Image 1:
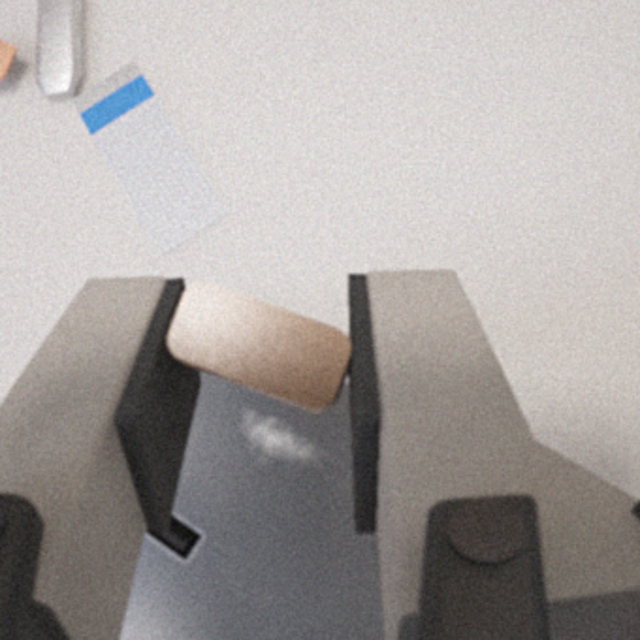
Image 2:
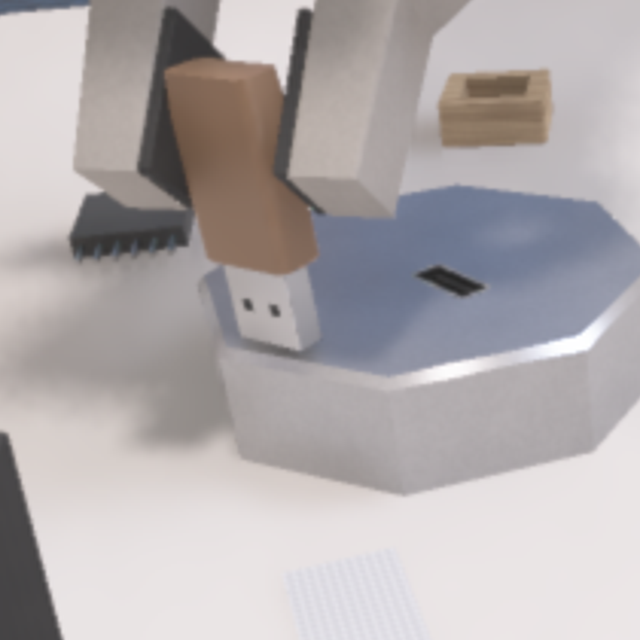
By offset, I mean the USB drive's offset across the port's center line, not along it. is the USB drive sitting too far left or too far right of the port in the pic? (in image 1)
too far right
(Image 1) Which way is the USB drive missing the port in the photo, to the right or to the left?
It's missing it to the right.
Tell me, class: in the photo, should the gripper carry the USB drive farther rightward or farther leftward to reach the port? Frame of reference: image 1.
It should carry it farther leftward.
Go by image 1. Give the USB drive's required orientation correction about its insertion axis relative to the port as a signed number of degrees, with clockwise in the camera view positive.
14°
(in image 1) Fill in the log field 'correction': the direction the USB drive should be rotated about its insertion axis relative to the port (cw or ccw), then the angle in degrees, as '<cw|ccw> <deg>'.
cw 14
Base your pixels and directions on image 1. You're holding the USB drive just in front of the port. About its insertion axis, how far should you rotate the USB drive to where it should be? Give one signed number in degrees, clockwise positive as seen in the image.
+14°
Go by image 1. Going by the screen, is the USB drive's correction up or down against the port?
The correction is down on the screen.
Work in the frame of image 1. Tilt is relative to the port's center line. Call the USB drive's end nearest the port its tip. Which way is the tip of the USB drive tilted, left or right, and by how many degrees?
Left, 3 degrees
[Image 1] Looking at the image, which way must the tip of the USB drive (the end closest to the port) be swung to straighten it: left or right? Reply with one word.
right
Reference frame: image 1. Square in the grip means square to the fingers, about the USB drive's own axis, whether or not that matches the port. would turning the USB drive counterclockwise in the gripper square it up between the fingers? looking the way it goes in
yes
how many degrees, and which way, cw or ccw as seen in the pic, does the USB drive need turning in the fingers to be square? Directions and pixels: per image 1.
21° ccw
